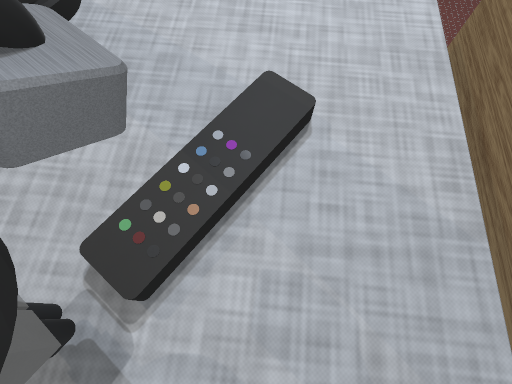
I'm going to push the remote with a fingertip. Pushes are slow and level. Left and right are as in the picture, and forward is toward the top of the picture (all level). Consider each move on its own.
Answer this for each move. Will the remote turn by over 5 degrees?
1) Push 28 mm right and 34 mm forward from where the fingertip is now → No
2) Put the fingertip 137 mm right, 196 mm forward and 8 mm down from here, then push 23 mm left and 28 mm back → No
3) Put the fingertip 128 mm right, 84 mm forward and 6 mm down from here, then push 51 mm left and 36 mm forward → Yes
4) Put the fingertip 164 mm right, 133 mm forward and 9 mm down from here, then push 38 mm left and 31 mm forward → Yes
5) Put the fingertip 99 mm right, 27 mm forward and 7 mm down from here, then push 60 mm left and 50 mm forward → Yes
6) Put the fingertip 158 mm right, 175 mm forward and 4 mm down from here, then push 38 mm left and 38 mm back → No
